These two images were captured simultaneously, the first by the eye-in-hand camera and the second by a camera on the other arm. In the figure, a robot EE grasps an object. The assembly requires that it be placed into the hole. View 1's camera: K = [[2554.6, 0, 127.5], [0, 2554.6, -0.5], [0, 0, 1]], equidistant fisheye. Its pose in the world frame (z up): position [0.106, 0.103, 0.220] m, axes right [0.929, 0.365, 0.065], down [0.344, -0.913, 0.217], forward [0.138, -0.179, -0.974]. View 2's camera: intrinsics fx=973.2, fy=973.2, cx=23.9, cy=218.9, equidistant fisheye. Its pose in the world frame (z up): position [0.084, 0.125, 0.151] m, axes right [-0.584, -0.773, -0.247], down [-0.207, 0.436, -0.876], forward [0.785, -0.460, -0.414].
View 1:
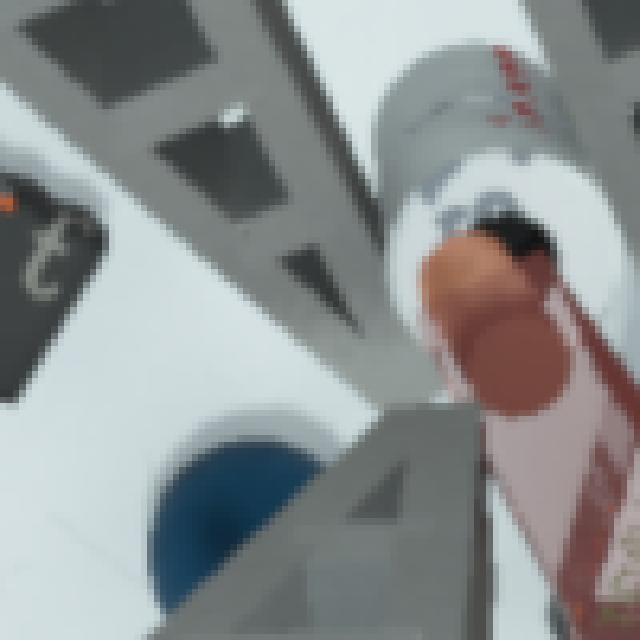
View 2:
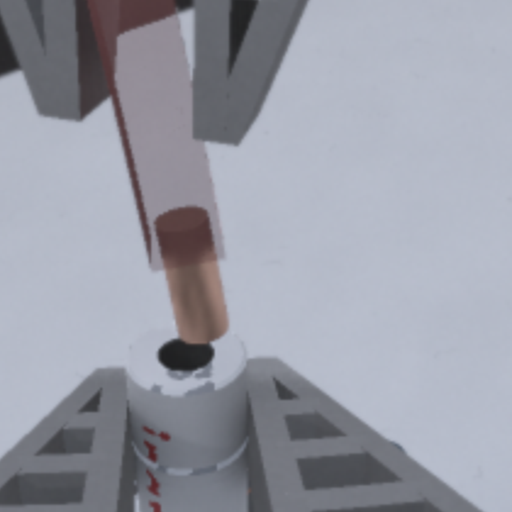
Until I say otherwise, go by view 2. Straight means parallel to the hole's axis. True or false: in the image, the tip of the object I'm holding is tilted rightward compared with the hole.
True

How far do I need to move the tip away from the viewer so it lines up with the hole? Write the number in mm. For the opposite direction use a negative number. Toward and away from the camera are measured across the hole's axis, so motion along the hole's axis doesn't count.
1.6

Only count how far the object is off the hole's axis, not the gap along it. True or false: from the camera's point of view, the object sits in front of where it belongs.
True

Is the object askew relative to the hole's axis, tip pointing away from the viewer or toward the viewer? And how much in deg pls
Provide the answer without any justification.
4° toward
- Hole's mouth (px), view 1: [505, 265]
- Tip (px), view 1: [465, 278]
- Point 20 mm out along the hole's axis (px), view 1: [542, 410]
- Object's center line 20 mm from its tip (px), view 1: [560, 432]
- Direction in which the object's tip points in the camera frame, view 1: [-0.09, -0.24, 0.97]
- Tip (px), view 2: [203, 330]
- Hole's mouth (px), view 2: [185, 353]
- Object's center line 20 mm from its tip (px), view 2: [164, 141]
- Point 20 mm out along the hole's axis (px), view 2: [173, 177]
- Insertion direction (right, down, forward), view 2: [0.14, 0.87, 0.47]
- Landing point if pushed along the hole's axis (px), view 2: [205, 362]
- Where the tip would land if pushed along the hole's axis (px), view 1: [460, 253]

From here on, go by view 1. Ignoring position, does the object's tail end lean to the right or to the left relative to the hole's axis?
Right

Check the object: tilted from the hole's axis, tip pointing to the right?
No
